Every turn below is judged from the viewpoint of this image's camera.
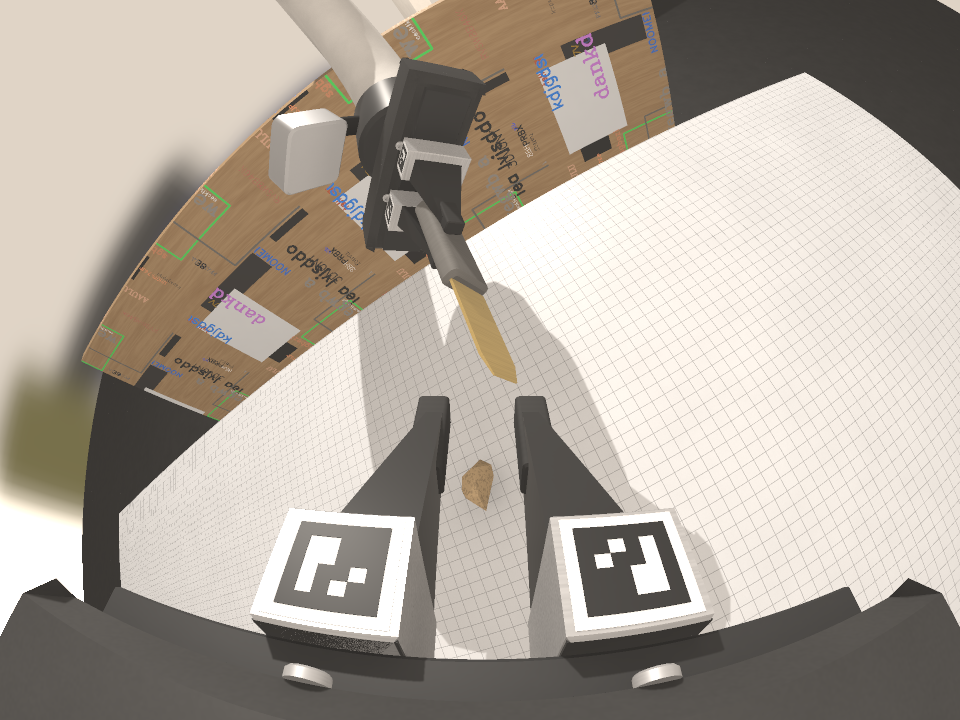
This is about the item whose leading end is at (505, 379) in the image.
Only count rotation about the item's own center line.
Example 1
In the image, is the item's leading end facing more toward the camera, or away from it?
toward
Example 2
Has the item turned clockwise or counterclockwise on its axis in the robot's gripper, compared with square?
clockwise
